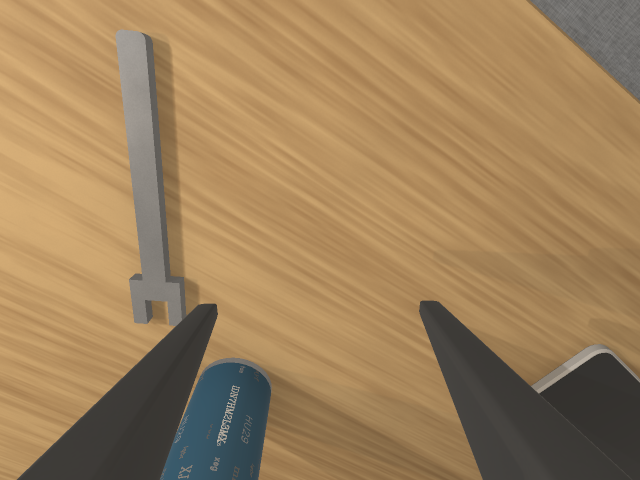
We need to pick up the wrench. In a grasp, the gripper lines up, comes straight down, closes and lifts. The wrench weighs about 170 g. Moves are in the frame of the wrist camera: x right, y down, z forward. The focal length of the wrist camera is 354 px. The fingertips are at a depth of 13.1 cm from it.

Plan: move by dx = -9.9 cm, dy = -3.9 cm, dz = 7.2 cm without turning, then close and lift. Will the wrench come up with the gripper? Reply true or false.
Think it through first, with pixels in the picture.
Open fingertips: (81, 216) and (211, 214)
Their height above the table: 0.5 cm
Way in: clear.
The fingers overlap it by 0.3 cm from their tips.
Width at the pads: 1.3 cm
Once gripped, the pads press on it about 5° from head-on.
Weight: about 170 g
Center of mass: (150, 211), 0.2 cm horizontally from the middle of where it's gripped
The pads can hold that.
Answer: true

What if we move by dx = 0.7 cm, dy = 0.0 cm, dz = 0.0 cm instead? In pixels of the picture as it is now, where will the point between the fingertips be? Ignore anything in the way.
(337, 308)

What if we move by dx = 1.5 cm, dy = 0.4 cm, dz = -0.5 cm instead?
(361, 321)

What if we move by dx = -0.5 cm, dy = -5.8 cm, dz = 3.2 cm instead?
(308, 168)

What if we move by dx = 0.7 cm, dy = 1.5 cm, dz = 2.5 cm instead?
(334, 330)
